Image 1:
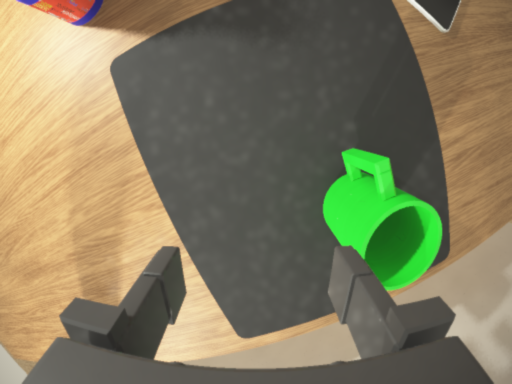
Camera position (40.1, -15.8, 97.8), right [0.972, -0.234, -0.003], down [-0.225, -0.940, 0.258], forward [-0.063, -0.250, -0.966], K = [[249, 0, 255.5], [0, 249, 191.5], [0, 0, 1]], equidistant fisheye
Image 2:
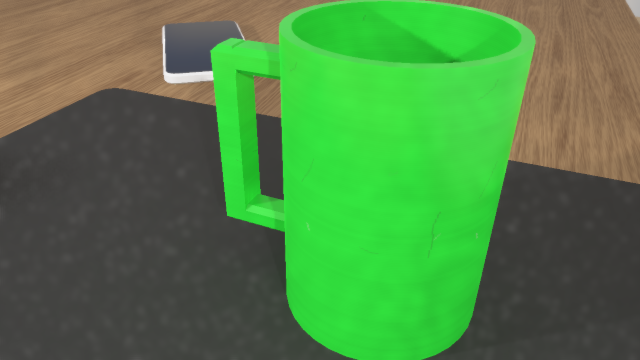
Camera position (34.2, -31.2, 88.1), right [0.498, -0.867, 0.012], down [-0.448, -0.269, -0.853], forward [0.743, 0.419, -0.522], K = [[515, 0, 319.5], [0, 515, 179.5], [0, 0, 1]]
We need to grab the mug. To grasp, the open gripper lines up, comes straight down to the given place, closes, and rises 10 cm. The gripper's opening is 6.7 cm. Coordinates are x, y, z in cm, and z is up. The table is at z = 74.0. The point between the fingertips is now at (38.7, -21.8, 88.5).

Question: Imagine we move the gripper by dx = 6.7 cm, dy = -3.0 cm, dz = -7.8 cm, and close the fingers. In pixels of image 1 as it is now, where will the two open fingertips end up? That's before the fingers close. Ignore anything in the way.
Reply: (308, 230) and (386, 227)

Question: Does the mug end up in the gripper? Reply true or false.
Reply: true

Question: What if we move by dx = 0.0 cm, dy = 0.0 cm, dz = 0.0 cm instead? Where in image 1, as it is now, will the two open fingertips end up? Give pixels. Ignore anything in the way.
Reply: (183, 271) and (331, 271)

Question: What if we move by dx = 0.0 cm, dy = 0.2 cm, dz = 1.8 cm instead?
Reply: (169, 291) and (341, 291)

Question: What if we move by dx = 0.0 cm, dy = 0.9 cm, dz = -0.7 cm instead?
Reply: (180, 247) and (325, 247)

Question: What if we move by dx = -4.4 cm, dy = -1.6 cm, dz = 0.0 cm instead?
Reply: (124, 304) and (246, 315)

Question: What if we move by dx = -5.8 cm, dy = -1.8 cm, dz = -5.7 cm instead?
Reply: (142, 259) and (230, 264)

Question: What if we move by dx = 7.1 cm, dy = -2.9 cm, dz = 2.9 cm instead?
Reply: (365, 331) and (477, 301)

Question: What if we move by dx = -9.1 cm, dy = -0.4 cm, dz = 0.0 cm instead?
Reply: (61, 288) and (153, 306)

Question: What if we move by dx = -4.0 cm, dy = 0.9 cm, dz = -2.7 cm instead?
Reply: (130, 243) and (242, 247)
